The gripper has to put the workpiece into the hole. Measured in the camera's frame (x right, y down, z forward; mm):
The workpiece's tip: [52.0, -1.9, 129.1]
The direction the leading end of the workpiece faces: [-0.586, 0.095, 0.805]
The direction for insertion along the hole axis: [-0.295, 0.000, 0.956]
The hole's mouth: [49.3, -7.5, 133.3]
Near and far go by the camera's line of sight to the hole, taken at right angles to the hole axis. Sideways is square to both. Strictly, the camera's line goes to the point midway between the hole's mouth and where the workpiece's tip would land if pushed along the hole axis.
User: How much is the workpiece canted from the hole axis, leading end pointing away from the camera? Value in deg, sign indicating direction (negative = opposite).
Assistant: -19
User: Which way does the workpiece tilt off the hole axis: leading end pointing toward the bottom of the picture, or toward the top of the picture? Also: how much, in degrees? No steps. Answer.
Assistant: 4 degrees down
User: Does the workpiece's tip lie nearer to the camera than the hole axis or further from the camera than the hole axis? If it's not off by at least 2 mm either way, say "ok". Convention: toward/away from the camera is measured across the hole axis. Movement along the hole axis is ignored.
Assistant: ok
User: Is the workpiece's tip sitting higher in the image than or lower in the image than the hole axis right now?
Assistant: Lower
